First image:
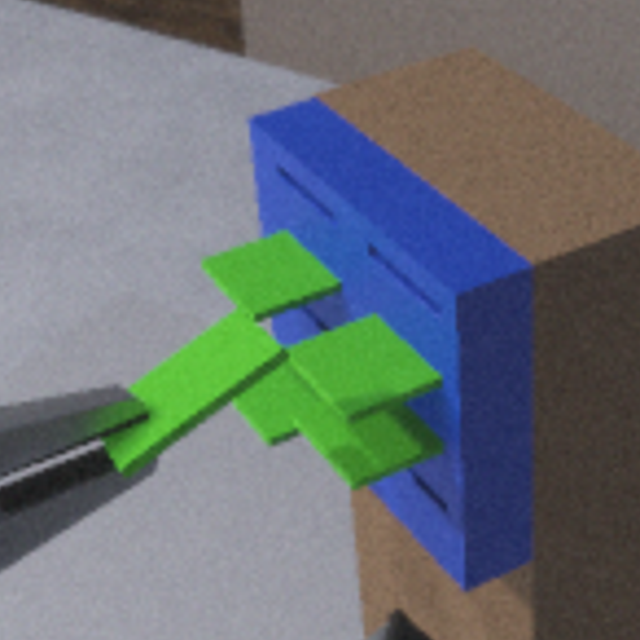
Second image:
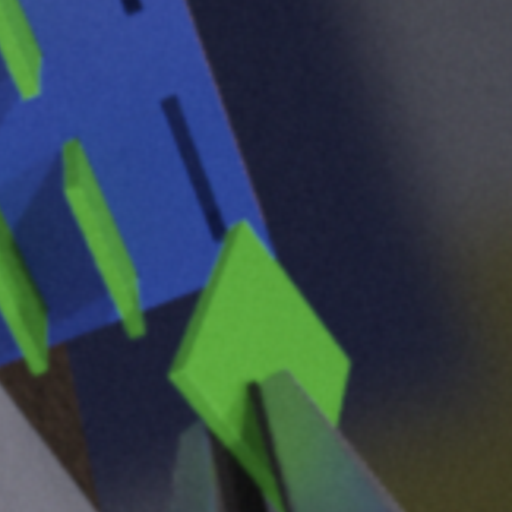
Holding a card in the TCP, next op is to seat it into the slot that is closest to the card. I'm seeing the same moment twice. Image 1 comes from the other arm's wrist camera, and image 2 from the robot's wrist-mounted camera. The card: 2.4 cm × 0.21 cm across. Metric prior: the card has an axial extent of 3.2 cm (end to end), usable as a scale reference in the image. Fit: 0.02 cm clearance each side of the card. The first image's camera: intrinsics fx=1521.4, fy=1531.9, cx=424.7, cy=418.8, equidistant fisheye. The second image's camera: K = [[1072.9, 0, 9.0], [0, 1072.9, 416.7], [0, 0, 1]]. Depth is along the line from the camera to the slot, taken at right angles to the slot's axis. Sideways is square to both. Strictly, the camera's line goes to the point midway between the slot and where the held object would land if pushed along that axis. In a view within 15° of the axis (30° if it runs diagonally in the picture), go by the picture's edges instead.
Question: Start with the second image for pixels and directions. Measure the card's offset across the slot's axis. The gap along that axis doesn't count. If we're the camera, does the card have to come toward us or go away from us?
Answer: toward us
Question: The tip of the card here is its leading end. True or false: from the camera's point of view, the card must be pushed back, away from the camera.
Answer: False
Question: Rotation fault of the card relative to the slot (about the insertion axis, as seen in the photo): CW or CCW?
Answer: CCW
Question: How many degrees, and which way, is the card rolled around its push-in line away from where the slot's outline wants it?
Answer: 16° counterclockwise.
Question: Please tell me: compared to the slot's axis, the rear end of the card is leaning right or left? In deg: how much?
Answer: 20 degrees left
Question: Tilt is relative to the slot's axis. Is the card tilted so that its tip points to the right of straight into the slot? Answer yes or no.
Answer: yes
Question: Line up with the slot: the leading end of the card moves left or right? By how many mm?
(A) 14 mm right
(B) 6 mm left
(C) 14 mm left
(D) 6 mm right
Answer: B
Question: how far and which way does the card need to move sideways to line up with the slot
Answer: 6 mm left
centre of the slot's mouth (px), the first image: (402, 279)
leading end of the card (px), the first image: (264, 331)
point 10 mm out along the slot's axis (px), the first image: (353, 298)
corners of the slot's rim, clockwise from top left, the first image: (368, 244), (438, 306), (439, 317), (369, 255)
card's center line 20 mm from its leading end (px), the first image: (165, 403)
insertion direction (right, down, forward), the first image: [0.85, -0.35, 0.39]
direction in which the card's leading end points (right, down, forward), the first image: [0.79, -0.59, 0.15]
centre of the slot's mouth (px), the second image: (195, 173)
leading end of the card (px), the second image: (291, 295)
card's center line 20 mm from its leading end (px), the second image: (263, 388)
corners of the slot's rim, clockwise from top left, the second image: (159, 102), (175, 95), (230, 240), (215, 246)
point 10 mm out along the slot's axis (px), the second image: (203, 198)
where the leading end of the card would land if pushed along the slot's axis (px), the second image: (253, 205)
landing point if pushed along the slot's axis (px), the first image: (425, 271)
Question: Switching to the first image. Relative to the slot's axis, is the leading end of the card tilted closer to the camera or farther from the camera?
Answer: closer
